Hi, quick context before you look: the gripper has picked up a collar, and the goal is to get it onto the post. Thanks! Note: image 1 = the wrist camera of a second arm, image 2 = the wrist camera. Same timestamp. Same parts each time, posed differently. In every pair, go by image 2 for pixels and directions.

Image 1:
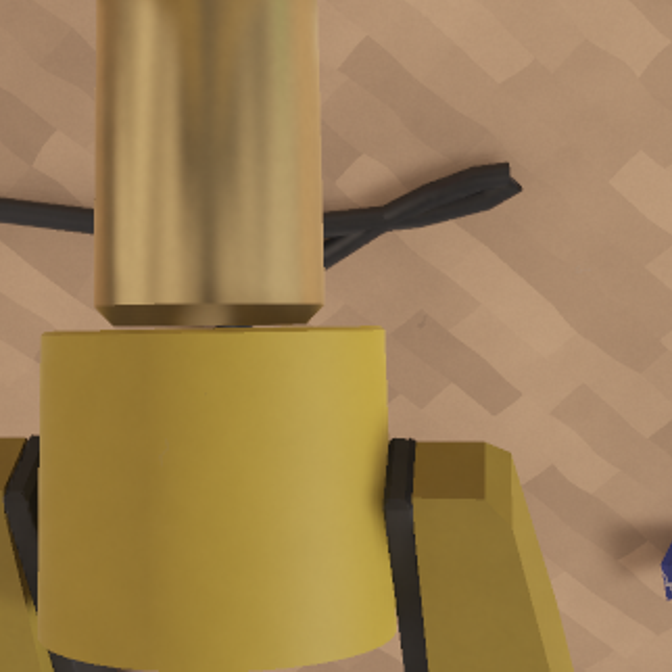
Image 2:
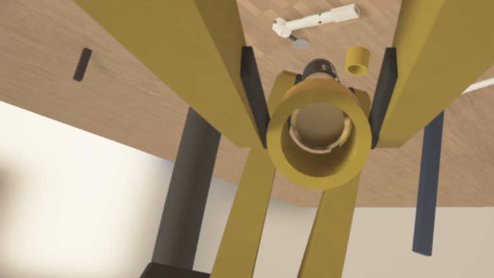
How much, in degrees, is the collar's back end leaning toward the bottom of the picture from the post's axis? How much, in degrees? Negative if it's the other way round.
0.0
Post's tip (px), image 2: (320, 123)
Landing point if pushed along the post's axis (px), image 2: (319, 122)

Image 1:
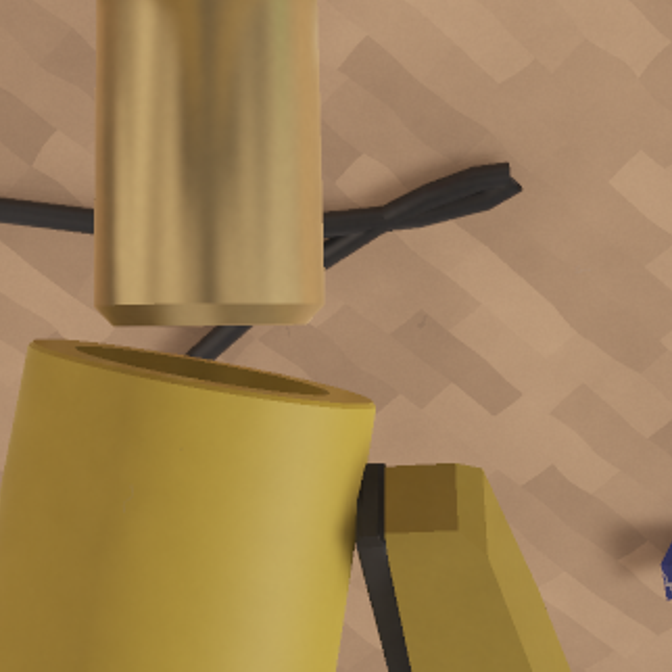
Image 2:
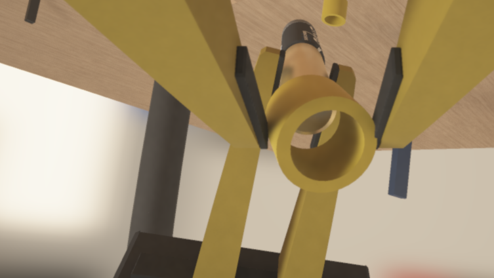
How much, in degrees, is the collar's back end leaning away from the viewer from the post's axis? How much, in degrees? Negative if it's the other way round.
+1.3
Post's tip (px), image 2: (308, 109)
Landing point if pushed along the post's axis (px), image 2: (308, 115)

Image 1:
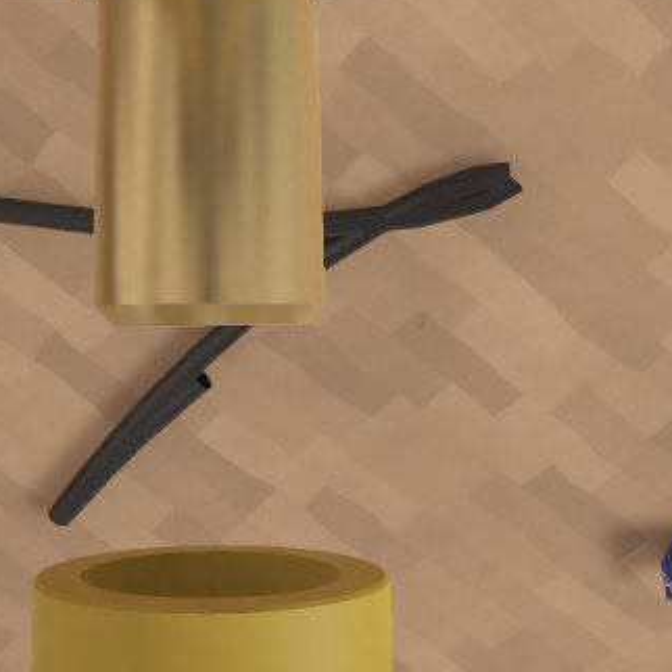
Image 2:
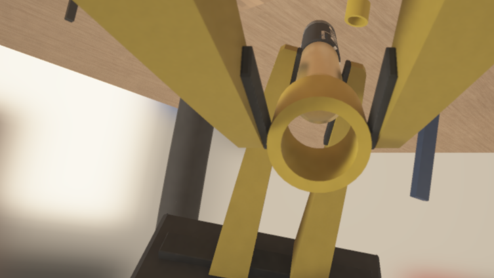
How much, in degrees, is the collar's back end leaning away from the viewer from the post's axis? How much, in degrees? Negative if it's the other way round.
0.0
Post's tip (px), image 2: (319, 100)
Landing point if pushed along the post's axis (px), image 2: (319, 100)

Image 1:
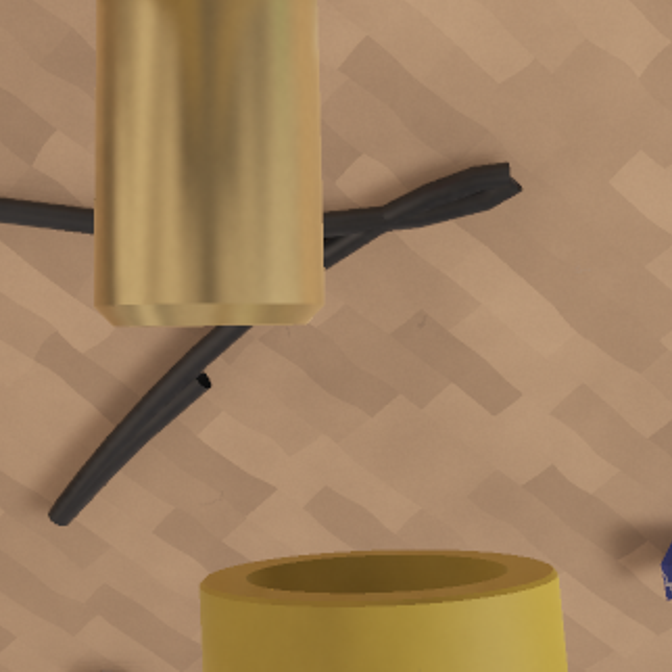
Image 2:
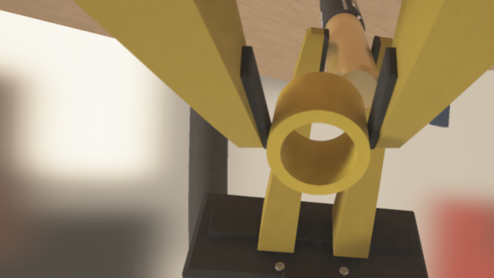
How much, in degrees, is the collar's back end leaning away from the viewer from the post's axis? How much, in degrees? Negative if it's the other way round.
+1.5
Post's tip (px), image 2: (355, 91)
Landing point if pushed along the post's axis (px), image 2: (319, 87)
